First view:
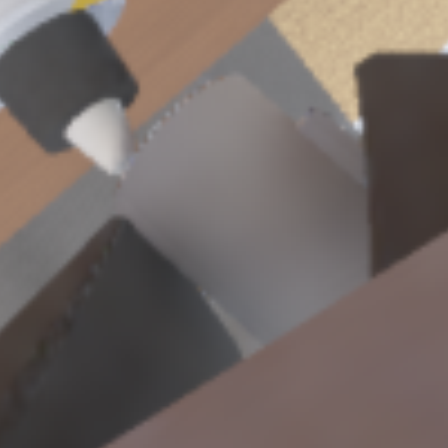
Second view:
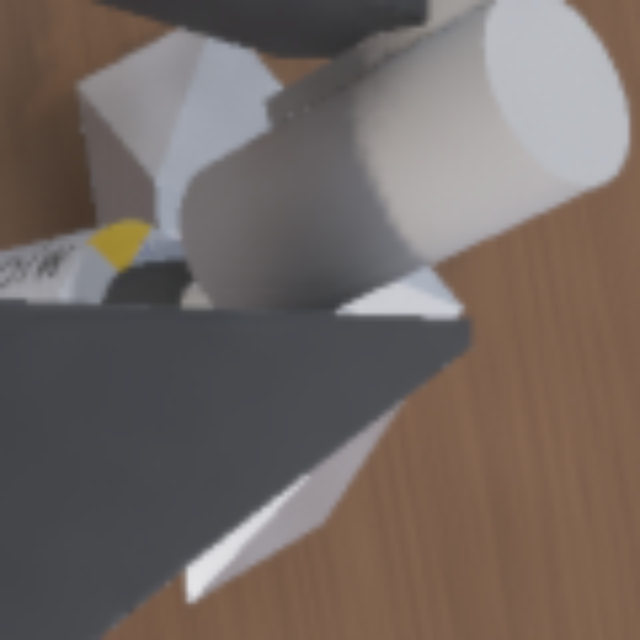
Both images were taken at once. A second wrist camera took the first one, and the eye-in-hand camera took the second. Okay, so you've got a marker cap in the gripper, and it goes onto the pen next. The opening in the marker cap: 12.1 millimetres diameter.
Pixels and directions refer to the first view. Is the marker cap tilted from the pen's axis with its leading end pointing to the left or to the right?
left

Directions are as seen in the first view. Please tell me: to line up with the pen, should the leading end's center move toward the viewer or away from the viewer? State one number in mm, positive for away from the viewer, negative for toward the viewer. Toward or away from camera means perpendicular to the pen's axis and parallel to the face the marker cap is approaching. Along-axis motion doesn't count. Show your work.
The first view: leading end at [179, 143], pen at [127, 163]
The second view: leading end at [251, 247], pen at [245, 303]
Let g be the gap along the axis, d the offset away from the first view's camera, and s the offset to the right in the first view
s ≈ 4.5 mm
In the first view it looks 1.2 mm out along the axis: 0.96 g + 0.26 d = 1.2
In the second view it looks 1.4 mm out along the axis: 0.69 g + 0.69 d + 0.22 s = 1.4
Solving: g = 1.5 mm, d = -0.9 mm
Final answer: 0.9

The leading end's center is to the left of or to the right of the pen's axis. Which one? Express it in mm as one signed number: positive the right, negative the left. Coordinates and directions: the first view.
4.5
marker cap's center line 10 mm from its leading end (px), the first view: [265, 219]
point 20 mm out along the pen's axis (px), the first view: [268, 348]
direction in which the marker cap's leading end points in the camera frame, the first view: [-0.75, -0.64, 0.14]
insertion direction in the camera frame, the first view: [-0.62, -0.77, 0.11]
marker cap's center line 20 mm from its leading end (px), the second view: [414, 161]
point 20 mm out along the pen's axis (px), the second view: [419, 269]
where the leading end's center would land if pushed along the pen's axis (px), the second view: [238, 250]
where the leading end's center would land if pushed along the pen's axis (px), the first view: [168, 129]
